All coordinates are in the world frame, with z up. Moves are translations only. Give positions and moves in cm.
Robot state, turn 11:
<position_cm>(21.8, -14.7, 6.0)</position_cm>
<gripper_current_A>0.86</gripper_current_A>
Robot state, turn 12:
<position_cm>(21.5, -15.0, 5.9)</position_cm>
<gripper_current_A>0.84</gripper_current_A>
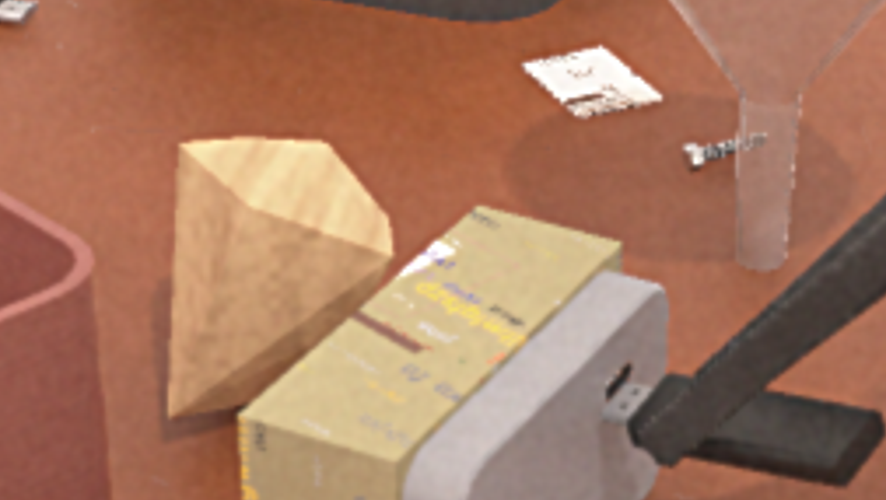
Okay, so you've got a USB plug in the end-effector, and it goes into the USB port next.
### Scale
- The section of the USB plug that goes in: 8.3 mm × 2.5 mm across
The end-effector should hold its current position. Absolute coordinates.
(21.5, -15.0, 5.9)
